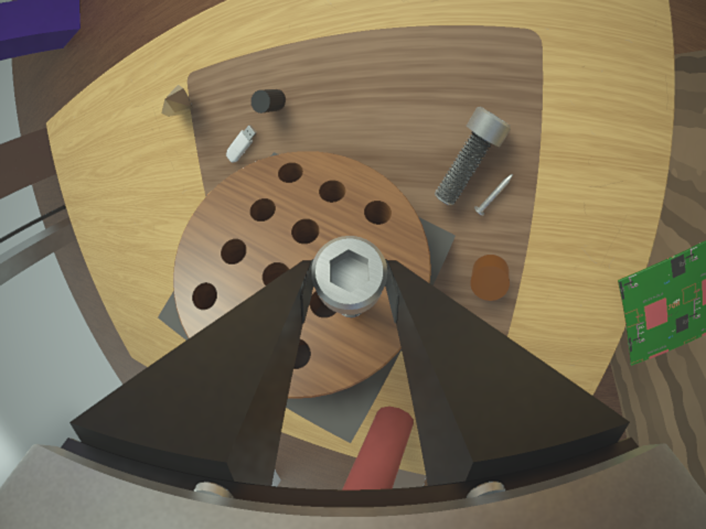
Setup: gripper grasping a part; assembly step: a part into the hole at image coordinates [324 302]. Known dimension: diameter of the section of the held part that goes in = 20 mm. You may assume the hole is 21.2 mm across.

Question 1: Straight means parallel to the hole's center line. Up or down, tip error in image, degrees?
Up 5°

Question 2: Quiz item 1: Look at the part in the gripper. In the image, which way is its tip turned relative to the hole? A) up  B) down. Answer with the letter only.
A

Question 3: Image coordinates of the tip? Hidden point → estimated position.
(350, 302)

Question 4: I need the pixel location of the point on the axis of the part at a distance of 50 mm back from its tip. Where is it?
(350, 286)

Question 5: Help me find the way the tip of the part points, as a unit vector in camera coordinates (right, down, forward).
[0.00, 0.27, 0.96]

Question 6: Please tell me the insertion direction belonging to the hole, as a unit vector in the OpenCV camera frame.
[-0.01, 0.34, 0.94]

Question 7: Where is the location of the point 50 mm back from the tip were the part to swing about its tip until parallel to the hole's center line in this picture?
(351, 279)

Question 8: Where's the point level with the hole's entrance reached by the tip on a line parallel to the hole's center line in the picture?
(350, 306)

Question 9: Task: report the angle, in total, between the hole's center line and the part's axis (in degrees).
5°
